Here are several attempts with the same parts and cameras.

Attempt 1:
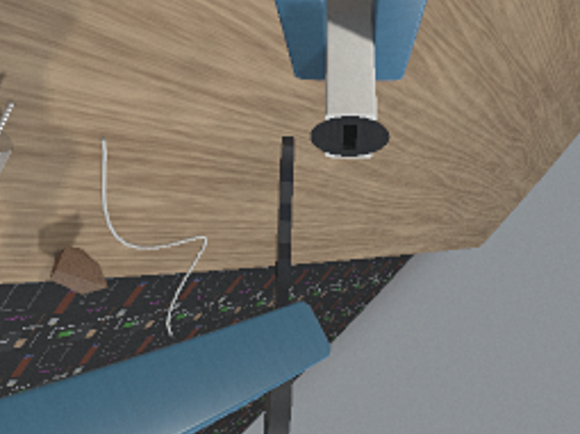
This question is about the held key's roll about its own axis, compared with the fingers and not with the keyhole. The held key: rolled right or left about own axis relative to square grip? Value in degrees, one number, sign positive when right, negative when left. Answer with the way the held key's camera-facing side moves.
-10

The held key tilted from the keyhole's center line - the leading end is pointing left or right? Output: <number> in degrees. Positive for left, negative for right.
0

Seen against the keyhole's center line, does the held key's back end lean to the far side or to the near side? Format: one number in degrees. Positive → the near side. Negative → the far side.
-5
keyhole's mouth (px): (349, 137)
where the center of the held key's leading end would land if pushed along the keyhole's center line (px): (288, 133)
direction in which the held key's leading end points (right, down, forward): [0.05, -0.94, 0.35]

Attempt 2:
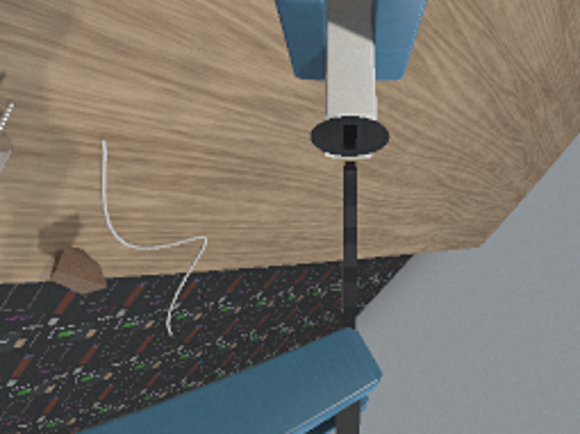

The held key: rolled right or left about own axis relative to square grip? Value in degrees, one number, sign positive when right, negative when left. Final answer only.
0

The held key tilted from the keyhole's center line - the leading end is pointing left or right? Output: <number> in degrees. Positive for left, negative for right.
0

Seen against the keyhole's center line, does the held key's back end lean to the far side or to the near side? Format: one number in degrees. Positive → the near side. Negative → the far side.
0
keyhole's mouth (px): (349, 137)
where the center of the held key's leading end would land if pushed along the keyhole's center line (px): (349, 137)
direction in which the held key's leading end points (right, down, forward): [0.06, -0.90, 0.43]
